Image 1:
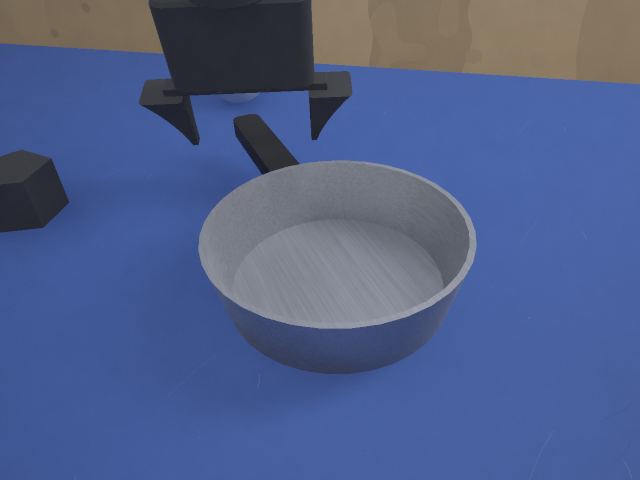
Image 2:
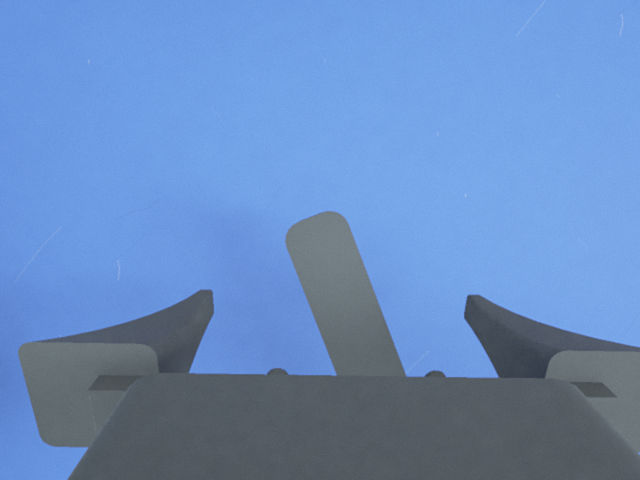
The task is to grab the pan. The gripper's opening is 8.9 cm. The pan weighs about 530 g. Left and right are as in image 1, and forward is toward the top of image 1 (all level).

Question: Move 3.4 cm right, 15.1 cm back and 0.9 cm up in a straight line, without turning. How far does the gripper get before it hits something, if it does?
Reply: About 5.5 cm
